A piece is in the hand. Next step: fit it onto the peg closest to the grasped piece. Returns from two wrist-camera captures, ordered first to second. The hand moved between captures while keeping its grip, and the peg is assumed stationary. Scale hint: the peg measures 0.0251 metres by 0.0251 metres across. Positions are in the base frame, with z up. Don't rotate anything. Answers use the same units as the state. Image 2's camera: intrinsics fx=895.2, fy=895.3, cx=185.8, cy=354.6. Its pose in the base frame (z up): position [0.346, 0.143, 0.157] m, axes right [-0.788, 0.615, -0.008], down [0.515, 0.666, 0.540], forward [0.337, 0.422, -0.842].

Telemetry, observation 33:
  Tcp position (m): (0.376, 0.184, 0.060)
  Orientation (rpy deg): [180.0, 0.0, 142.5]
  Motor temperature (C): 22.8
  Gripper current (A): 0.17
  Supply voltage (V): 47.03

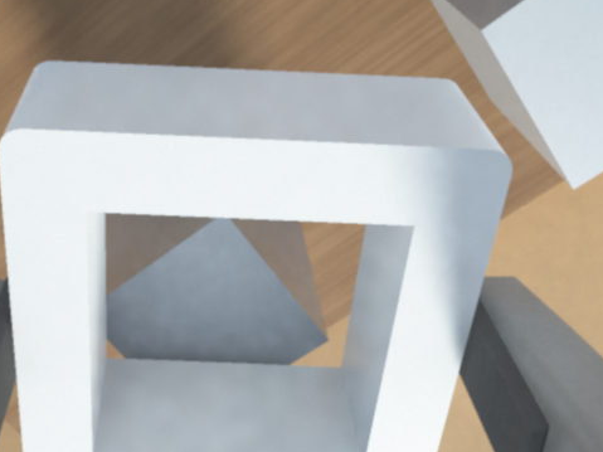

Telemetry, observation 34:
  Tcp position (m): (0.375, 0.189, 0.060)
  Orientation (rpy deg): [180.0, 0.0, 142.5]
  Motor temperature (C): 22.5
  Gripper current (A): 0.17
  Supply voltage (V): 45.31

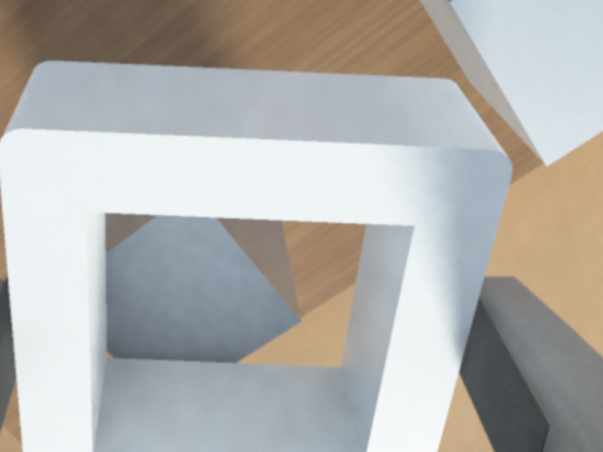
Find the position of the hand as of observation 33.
(0.376, 0.184, 0.060)
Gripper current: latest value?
0.17 A
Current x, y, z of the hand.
(0.375, 0.189, 0.060)
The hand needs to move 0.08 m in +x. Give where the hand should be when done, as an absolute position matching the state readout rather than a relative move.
(0.455, 0.189, 0.060)
